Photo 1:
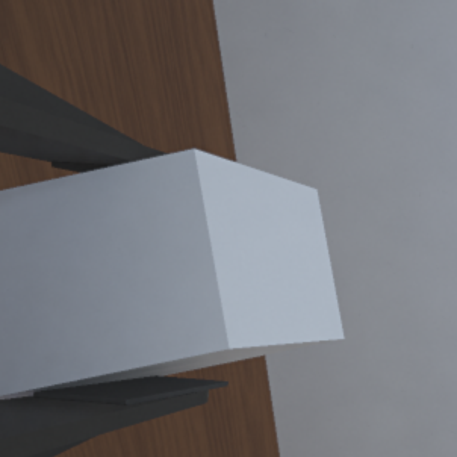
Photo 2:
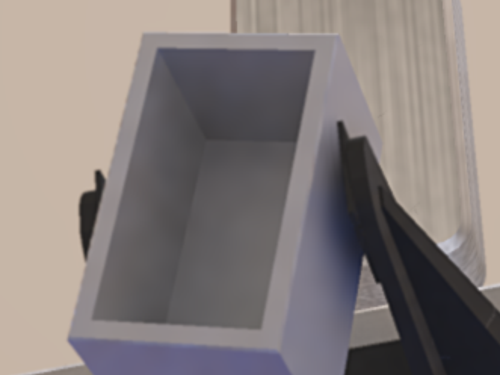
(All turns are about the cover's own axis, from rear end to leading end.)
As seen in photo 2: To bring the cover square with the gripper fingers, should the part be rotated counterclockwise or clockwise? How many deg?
Counterclockwise, 16°
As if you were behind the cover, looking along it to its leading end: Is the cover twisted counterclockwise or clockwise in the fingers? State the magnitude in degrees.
Counterclockwise, 16°
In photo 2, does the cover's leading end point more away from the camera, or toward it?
Toward
